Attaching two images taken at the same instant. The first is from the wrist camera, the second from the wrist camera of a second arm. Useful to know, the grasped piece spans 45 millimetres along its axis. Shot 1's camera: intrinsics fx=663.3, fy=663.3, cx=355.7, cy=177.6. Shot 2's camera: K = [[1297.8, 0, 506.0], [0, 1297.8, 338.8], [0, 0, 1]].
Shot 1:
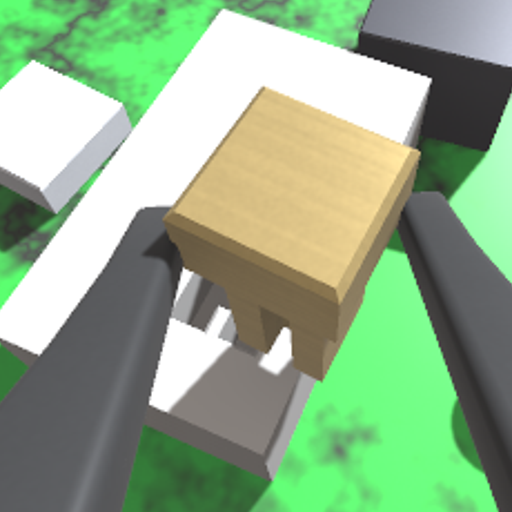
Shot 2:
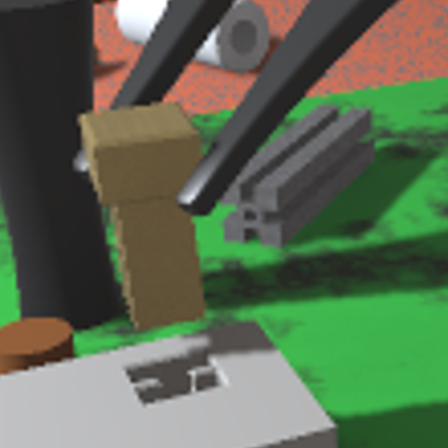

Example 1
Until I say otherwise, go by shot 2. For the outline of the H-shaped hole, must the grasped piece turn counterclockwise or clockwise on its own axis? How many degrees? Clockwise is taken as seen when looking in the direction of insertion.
counterclockwise, 4 deg
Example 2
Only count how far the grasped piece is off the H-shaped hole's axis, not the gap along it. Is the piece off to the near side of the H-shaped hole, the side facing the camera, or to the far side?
far
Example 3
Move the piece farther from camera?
No
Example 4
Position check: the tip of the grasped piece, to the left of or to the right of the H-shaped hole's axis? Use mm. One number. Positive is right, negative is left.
0
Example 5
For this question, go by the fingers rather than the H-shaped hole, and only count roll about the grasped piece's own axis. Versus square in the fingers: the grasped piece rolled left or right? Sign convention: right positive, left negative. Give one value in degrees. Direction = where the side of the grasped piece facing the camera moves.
-31
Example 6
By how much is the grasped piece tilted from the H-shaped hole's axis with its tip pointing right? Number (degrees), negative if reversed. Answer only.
0
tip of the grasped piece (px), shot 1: x=302, y=320
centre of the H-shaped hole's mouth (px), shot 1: x=232, y=291
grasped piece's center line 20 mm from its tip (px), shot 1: x=300, y=271
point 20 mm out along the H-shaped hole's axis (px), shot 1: x=219, y=242
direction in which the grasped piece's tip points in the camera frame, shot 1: [-0.05, 0.54, 0.84]
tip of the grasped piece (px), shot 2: x=165, y=310
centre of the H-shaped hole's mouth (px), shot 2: x=175, y=374
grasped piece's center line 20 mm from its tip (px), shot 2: x=153, y=228
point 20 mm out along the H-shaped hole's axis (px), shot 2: x=163, y=292
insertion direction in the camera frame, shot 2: [0.01, 0.88, 0.48]
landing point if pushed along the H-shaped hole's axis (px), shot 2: x=170, y=341
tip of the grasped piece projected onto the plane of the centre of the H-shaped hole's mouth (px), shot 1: x=303, y=336
